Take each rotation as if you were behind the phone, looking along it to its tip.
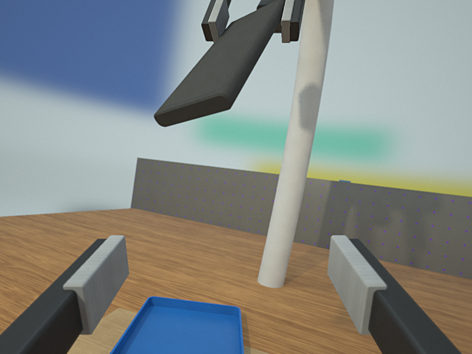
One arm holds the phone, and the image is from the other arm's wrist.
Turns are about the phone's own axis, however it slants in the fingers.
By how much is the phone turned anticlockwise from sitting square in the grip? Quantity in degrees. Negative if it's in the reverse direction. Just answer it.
-22
